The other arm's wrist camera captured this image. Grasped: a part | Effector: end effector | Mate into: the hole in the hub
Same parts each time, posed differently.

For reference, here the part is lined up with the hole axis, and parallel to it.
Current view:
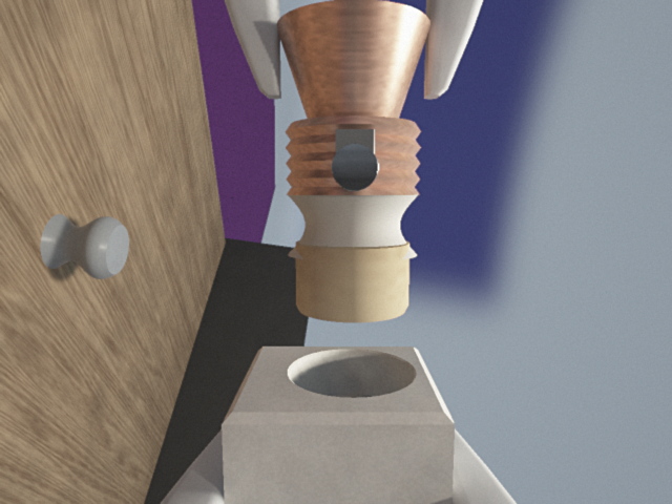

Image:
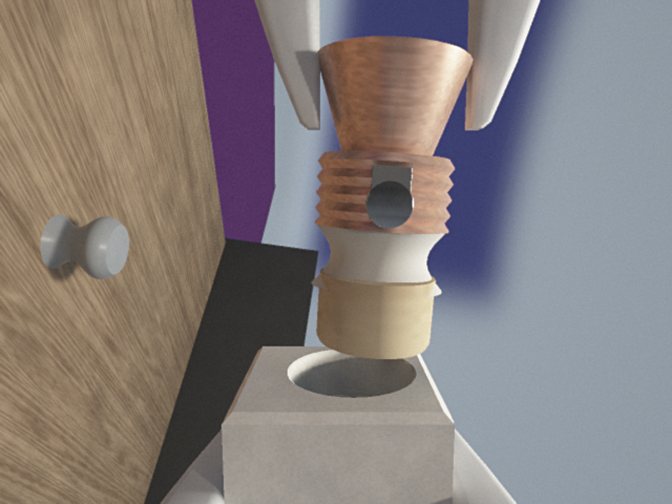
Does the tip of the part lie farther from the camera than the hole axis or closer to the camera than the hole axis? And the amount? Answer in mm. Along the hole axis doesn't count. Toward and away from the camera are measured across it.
closer, 2 mm
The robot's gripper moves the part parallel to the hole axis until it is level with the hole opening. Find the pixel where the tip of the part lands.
(371, 373)
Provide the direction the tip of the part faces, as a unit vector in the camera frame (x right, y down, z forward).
[-0.06, 0.99, 0.13]
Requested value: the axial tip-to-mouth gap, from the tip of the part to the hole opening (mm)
8 mm

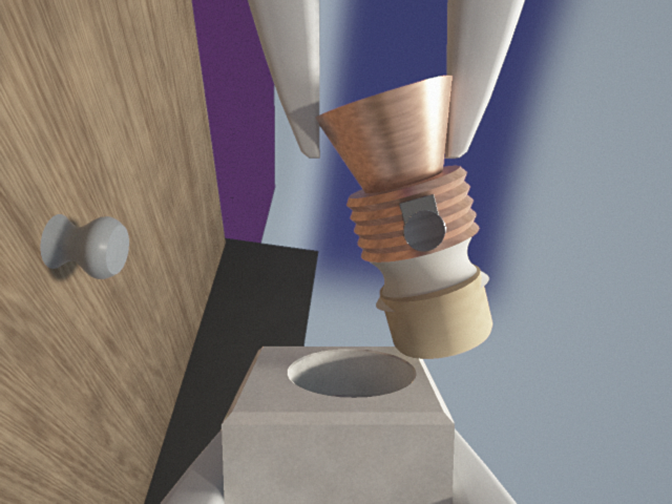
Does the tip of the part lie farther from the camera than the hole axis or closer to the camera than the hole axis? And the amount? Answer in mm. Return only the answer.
farther, 16 mm
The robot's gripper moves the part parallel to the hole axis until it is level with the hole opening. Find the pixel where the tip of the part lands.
(442, 352)
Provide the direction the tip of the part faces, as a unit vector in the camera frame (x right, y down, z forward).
[0.28, 0.94, 0.22]
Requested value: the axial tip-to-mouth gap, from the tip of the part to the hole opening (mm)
5 mm

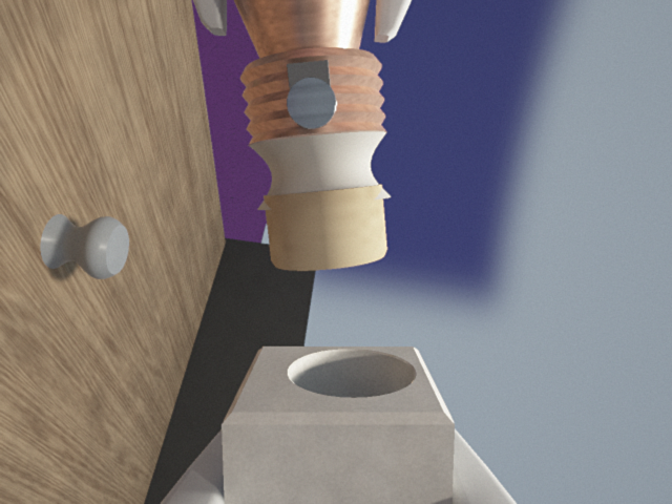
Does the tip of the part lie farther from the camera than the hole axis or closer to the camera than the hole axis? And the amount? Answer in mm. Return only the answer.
closer, 3 mm
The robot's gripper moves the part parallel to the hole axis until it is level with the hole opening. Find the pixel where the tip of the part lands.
(329, 373)
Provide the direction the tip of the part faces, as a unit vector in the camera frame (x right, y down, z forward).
[0.09, 0.98, 0.16]
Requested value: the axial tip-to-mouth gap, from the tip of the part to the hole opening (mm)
28 mm

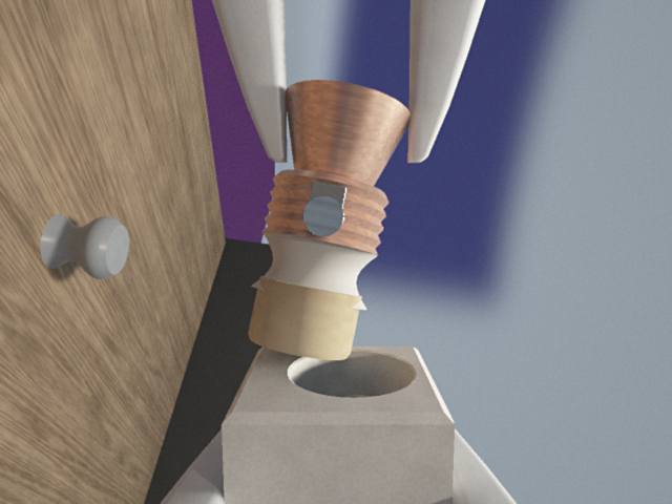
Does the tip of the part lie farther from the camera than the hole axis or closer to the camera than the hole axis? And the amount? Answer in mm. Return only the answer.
farther, 7 mm
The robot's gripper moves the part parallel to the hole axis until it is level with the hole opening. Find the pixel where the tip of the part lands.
(298, 360)
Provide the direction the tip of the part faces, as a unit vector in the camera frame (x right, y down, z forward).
[-0.20, 0.98, -0.05]
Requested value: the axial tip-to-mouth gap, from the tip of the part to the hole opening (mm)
4 mm

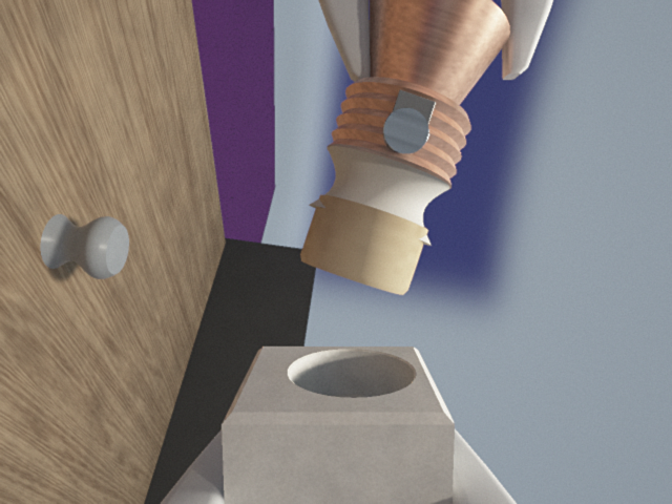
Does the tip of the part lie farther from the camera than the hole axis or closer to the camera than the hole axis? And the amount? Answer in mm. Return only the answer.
0 mm
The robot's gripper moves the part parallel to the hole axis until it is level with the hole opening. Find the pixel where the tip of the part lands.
(351, 370)
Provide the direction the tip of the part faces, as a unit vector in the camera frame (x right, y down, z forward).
[-0.31, 0.95, 0.02]
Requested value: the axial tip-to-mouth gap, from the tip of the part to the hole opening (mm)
24 mm

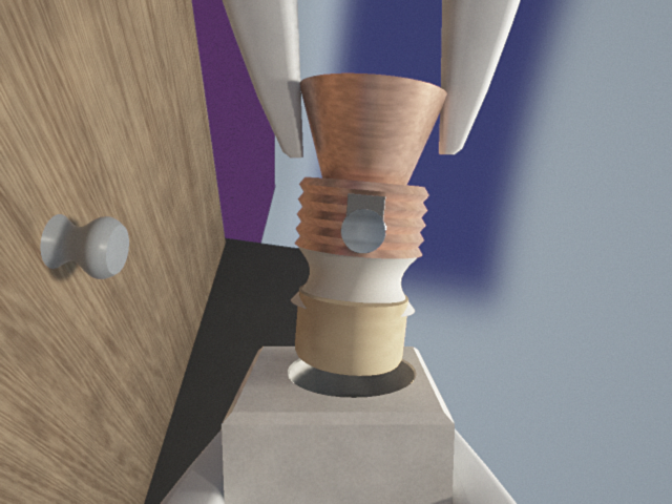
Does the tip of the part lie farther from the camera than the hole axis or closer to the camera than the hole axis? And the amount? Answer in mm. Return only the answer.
farther, 3 mm
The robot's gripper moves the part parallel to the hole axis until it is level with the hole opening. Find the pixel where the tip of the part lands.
(347, 366)
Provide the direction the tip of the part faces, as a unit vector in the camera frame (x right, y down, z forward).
[-0.09, 0.99, 0.14]
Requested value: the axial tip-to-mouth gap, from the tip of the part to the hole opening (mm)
3 mm

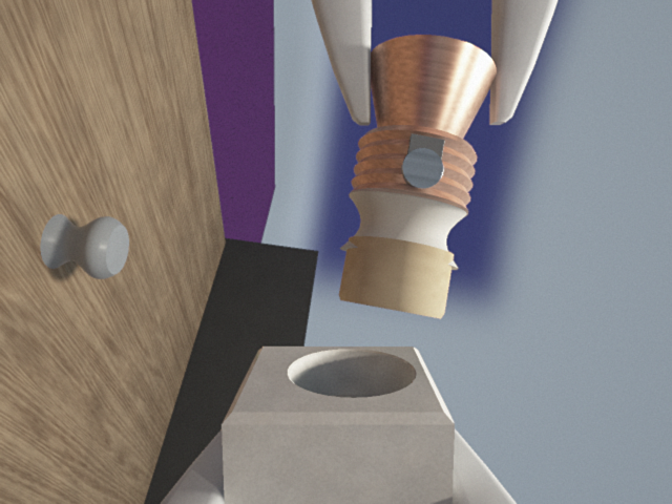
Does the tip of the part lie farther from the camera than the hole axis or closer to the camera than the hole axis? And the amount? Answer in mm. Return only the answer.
farther, 6 mm
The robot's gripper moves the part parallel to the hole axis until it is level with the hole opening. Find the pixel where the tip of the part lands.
(389, 362)
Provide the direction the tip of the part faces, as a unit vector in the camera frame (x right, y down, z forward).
[-0.18, 0.98, -0.10]
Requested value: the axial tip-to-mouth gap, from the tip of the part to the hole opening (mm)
14 mm
